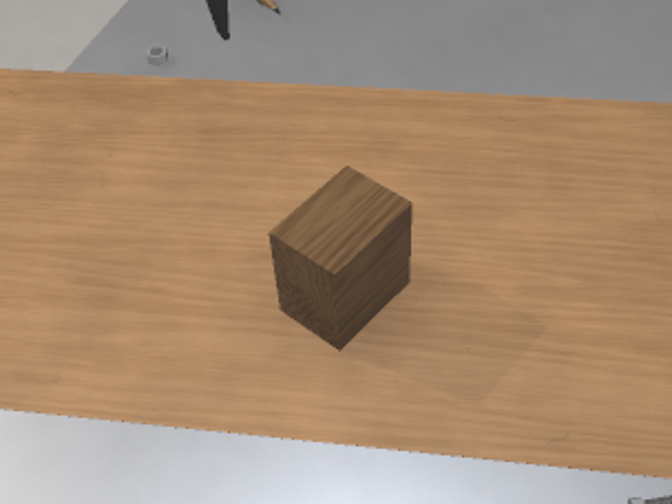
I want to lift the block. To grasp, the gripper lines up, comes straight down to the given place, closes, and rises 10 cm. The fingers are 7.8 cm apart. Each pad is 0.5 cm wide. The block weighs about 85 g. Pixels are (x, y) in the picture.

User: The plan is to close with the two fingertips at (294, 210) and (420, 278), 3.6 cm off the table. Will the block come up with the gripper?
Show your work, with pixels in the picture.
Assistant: Way in: clear.
The fingers overlap it by 2.5 cm from their tips.
Width at the pads: 4.1 cm
Once gripped, the pads press on it head-on.
Weight: about 85 g
Center of mass: (343, 258), 0.8 cm horizontally from the middle of where it's gripped
The pads can hold that.
Answer: Yes.
